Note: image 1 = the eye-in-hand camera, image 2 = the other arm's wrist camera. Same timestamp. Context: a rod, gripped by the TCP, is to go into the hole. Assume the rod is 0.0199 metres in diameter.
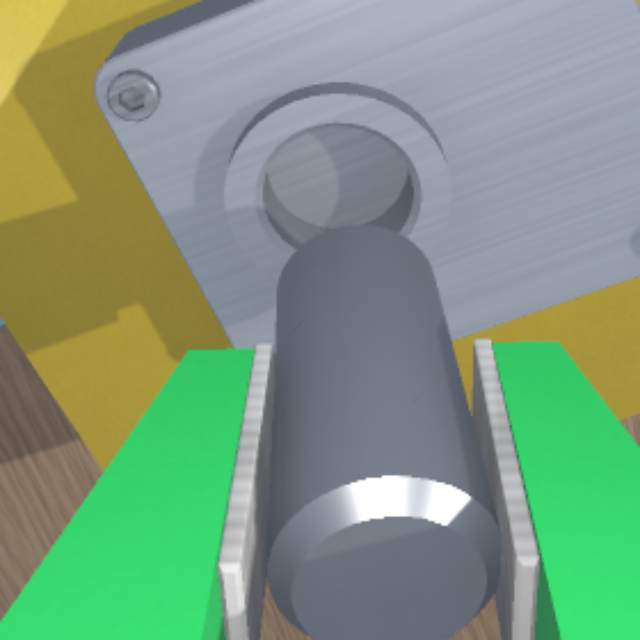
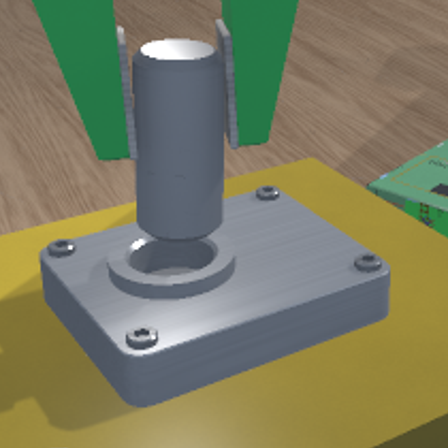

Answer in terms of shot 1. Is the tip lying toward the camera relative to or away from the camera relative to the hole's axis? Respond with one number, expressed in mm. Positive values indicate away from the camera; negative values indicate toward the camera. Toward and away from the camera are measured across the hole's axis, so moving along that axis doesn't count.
+6.8
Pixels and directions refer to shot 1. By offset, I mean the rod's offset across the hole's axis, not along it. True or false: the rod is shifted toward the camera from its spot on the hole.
False
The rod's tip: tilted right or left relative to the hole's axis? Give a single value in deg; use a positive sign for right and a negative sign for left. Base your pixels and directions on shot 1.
-2
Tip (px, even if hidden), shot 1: (355, 285)
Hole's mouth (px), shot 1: (338, 199)
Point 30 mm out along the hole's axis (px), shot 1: (340, 339)
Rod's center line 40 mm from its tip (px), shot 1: (386, 555)
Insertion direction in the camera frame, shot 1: [-0.03, -0.37, 0.93]
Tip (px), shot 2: (180, 226)
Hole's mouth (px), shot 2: (171, 252)
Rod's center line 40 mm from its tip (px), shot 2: (178, 63)
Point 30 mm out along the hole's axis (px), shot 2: (164, 139)
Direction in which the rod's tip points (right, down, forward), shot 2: [-0.06, 0.92, 0.38]
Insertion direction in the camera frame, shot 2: [-0.02, 0.92, 0.39]
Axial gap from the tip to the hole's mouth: 10.3 mm
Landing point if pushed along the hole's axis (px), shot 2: (182, 265)
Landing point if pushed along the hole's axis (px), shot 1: (354, 242)
